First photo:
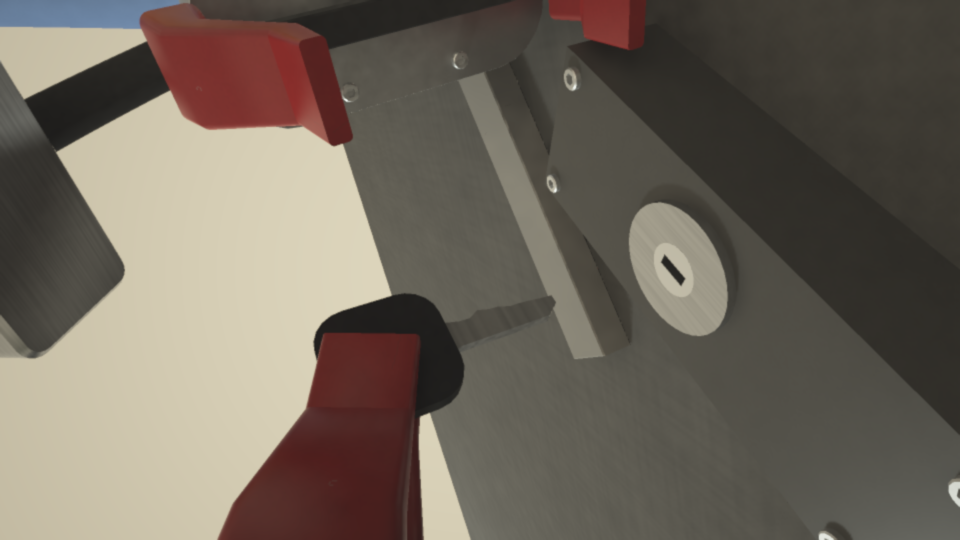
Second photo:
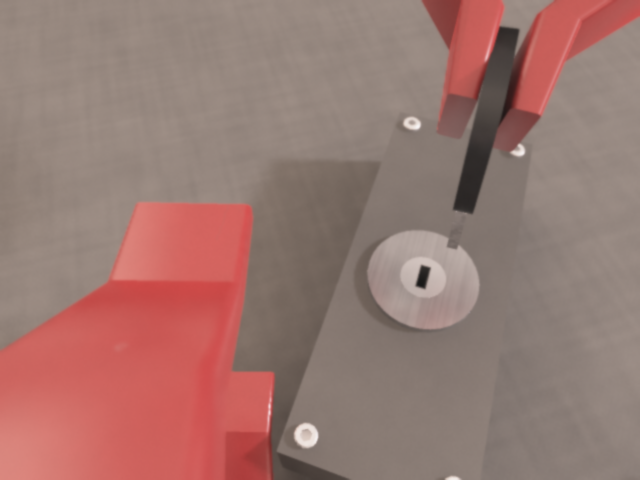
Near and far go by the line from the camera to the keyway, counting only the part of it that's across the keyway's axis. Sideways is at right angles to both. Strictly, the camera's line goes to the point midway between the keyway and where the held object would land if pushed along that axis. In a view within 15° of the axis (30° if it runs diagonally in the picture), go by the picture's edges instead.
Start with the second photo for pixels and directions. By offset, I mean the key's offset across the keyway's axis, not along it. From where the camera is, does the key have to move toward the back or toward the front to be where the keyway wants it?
back
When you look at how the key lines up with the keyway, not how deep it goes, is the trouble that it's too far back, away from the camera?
No
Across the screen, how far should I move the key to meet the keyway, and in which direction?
3.6 mm to the left
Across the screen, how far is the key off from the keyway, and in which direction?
3.6 mm to the right
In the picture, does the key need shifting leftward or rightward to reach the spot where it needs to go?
It needs shifting leftward.
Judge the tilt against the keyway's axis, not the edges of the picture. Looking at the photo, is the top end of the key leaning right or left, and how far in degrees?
Left, 5°
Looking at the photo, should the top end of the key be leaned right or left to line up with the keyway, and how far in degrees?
Right, 5°
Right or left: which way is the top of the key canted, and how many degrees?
Left, 5 degrees
